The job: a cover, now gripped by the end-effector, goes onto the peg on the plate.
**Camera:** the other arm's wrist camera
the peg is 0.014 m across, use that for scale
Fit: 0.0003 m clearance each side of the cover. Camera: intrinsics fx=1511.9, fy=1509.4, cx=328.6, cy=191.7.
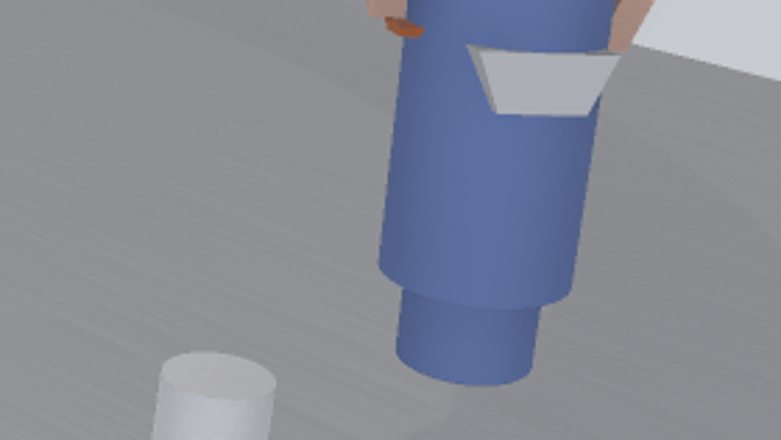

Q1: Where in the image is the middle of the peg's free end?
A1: [219, 375]
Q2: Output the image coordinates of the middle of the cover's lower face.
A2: [463, 358]
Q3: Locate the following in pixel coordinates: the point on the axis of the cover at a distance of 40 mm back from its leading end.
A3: [502, 61]
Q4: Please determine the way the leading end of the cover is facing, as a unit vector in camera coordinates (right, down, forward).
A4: [-0.10, 0.95, 0.28]
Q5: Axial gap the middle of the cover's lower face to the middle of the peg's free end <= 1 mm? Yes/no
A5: yes
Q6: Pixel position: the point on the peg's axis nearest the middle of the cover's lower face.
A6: [219, 370]
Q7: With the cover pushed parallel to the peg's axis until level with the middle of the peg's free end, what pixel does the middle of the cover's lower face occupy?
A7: [462, 363]
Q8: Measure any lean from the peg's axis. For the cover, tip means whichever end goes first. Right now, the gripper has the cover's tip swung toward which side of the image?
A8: Right
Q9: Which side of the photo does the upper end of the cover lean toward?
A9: The left.
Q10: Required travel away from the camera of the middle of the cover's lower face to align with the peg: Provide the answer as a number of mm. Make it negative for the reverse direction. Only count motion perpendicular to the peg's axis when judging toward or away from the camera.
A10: -18.0
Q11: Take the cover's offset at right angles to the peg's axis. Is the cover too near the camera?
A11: No
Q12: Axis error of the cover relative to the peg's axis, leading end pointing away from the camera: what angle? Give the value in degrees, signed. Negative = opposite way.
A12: 0.8
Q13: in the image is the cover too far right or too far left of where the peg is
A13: too far right
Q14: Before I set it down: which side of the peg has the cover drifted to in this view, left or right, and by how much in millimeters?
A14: Right, 29.9 millimeters
